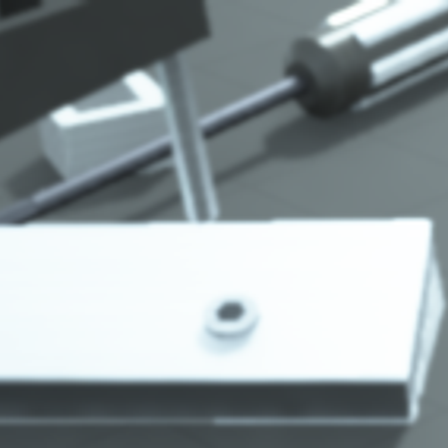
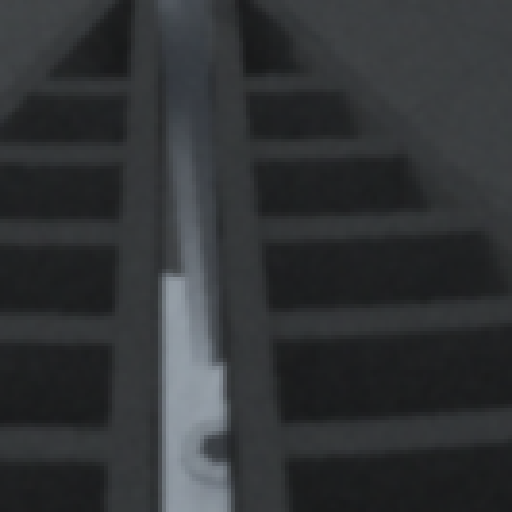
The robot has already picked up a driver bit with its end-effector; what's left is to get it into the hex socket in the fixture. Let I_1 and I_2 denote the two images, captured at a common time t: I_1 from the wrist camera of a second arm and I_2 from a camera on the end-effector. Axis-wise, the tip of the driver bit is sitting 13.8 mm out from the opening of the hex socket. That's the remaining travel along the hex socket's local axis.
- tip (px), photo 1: (203, 218)
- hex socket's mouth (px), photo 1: (230, 311)
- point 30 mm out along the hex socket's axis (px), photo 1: (184, 103)
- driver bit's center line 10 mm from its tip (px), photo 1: (188, 144)
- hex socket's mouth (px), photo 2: (221, 447)
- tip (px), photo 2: (210, 354)
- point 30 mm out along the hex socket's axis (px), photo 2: (220, 201)
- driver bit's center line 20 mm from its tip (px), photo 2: (194, 168)
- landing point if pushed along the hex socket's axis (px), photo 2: (211, 454)
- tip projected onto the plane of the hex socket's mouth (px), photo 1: (224, 308)
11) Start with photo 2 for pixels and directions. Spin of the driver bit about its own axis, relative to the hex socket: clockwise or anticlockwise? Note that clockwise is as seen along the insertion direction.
anticlockwise
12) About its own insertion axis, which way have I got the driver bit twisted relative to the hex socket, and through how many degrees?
Counterclockwise, through 15.3 degrees.
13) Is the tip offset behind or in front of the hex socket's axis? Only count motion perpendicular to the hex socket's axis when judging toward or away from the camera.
in front
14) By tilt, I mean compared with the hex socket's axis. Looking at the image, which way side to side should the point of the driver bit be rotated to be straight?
Left
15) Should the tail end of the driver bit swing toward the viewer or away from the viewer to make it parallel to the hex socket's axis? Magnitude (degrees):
0.5° toward
